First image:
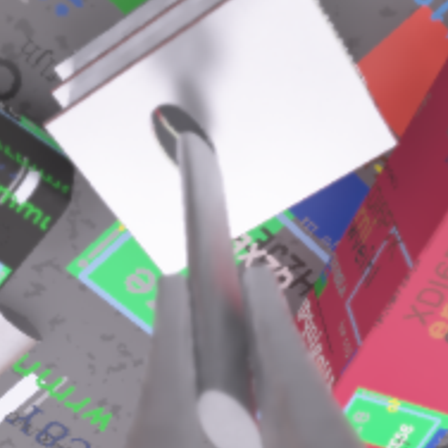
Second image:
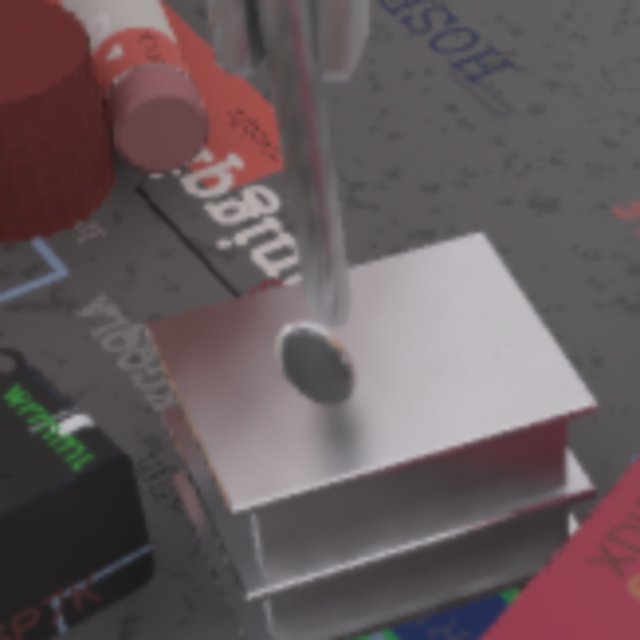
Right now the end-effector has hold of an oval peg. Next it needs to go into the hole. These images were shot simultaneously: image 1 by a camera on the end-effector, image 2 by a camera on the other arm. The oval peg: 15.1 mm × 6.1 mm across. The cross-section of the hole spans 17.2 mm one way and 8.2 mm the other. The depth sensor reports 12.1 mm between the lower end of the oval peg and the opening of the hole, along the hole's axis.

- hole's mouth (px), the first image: (184, 144)
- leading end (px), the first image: (201, 166)
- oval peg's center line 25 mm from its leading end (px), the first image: (211, 256)
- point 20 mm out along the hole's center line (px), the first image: (189, 195)
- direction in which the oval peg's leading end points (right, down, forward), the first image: [0.01, -0.67, 0.74]
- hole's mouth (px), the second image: (315, 362)
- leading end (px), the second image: (326, 287)
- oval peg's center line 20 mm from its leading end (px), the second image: (309, 172)
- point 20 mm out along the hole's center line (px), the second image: (301, 243)
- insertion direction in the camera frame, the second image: [0.00, 0.66, 0.75]
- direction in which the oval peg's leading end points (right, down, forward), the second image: [0.01, 0.57, 0.82]
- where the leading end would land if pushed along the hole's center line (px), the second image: (334, 358)
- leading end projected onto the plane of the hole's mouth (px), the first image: (197, 136)
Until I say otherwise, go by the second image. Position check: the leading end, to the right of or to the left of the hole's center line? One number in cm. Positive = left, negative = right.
-0.26
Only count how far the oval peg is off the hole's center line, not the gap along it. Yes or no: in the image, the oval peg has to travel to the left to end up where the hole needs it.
Yes
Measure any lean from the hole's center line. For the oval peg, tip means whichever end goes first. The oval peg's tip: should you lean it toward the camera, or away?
toward
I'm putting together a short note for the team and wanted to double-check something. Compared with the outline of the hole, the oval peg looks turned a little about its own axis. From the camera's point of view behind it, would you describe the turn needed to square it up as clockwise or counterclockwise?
Counterclockwise
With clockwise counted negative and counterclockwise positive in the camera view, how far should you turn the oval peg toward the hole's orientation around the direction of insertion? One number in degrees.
+9°
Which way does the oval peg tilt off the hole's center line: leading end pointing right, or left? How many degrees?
2° right
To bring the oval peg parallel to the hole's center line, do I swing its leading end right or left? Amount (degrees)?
2° left
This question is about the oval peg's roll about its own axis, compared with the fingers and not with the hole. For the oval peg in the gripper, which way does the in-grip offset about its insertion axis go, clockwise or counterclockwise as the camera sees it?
counterclockwise
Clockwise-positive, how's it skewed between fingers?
-21°
